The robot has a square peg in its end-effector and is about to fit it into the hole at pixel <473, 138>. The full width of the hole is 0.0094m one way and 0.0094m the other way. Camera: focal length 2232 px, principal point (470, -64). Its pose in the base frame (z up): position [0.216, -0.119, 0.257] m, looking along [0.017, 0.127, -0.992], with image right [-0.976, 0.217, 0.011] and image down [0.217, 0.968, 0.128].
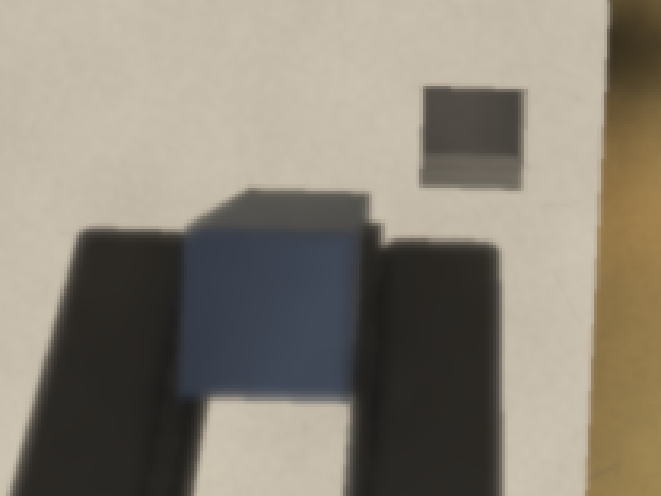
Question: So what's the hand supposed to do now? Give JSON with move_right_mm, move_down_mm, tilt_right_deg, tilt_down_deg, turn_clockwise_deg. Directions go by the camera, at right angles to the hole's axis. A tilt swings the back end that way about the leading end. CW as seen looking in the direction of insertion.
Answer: {"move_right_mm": 12.6, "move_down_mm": 0.7, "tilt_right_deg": -1, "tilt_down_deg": 11, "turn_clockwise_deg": 0}
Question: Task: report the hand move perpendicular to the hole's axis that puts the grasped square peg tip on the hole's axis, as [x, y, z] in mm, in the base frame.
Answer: [-12.1, 3.5, 0.0]
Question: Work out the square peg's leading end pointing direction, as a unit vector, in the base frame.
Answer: [0.06, 0.19, -0.98]
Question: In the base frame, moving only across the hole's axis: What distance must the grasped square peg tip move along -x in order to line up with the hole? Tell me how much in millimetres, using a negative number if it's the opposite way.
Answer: 12
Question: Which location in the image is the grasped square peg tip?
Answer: (307, 251)
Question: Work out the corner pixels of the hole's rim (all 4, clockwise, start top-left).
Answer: (423, 85), (526, 89), (522, 190), (419, 186)
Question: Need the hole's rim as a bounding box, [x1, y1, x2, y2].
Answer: [419, 85, 526, 190]
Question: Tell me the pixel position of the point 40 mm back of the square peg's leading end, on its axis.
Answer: (274, 303)
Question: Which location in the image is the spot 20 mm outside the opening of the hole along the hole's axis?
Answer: (476, 191)
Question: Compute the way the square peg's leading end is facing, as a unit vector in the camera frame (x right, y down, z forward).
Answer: [-0.03, 0.07, 1.00]
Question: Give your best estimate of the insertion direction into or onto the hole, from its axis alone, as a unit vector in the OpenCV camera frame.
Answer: [-0.01, -0.13, 0.99]
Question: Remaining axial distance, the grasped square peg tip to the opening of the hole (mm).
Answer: Unclear from nearly end-on: about 37 to 58 mm. A side view would settle it.
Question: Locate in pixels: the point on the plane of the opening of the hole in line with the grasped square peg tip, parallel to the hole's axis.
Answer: (334, 130)
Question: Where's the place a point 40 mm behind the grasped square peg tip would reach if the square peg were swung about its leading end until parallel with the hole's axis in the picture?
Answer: (262, 445)
